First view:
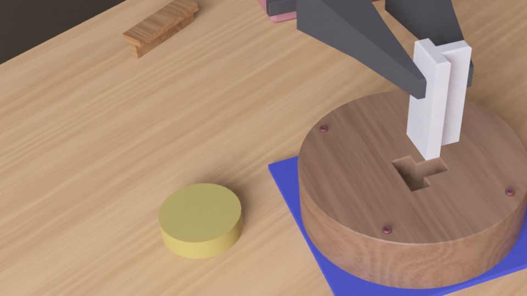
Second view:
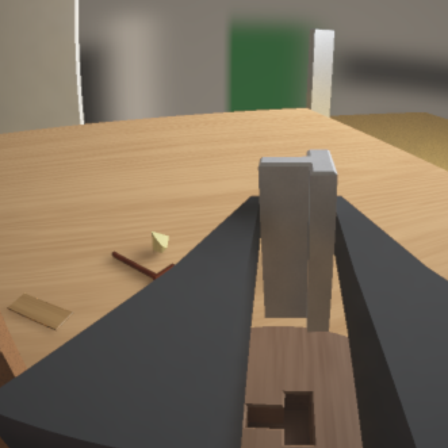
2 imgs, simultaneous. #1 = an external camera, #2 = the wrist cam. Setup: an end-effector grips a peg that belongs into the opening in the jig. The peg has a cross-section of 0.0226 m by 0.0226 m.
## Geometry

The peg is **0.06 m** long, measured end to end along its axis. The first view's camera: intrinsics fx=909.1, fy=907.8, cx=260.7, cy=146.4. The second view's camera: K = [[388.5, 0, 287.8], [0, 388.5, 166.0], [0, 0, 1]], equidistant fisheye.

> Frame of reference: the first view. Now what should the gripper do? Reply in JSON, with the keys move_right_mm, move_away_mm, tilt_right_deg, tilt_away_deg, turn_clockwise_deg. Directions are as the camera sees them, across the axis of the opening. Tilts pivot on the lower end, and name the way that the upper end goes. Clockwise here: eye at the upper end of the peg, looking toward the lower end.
{"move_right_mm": -5.9, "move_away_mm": 21.2, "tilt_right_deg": -2, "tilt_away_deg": -1, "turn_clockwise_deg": 0}
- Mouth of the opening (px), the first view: (423, 169)
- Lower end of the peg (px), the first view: (435, 143)
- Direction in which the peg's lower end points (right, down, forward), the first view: [0.03, 0.76, 0.65]
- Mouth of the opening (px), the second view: (279, 417)
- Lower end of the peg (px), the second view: (295, 313)
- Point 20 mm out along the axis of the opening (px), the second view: (280, 387)
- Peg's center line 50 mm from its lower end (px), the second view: (296, 190)
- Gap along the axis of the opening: 38 mm
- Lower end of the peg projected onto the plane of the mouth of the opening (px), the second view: (291, 377)
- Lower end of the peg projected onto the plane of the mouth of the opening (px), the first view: (432, 196)
